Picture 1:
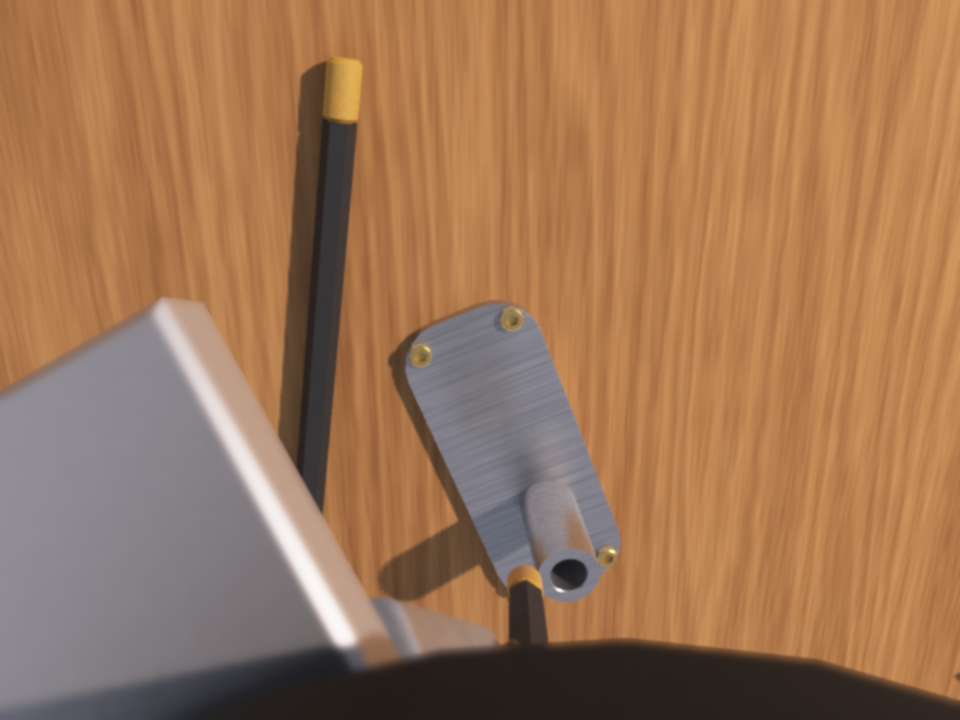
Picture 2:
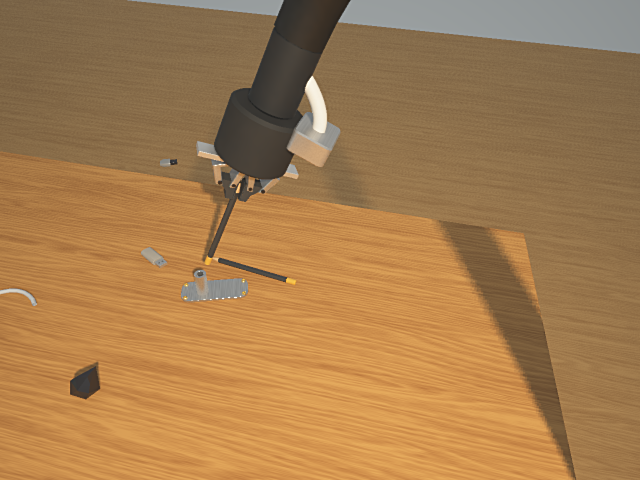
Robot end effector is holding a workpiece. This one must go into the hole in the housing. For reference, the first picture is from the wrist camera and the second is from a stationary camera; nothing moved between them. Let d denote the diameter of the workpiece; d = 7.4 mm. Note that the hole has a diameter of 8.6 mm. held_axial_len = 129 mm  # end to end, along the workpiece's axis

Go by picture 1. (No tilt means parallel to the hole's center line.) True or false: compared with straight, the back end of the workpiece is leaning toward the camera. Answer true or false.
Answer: true
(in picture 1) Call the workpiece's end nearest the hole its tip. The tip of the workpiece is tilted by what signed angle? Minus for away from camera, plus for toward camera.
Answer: -22.0°
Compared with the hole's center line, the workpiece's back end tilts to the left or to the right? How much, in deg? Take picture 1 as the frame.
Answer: left, 1.5°
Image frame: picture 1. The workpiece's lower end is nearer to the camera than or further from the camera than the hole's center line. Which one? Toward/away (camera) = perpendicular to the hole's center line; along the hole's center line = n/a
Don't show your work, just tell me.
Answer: nearer
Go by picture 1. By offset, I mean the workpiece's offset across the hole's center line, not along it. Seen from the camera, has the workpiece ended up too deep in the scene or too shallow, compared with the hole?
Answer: Too shallow
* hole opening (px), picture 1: [568, 575]
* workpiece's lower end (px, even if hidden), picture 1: [524, 580]
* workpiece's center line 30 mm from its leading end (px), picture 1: [526, 624]
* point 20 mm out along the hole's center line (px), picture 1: [586, 633]
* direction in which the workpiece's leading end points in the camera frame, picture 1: [0.04, -0.03, 1.00]
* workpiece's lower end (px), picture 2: [207, 263]
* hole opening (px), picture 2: [200, 273]
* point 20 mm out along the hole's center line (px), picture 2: [198, 261]
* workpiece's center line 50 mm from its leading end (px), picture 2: [219, 233]
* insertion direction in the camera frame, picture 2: [-0.05, 0.78, 0.62]
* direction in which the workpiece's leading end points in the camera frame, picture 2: [-0.42, 0.73, 0.54]
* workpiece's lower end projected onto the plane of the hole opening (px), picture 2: [207, 268]
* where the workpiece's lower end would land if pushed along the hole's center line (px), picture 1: [519, 558]
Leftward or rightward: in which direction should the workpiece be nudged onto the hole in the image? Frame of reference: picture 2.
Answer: Leftward
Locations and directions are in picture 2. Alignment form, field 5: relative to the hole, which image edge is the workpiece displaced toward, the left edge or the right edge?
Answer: Right edge
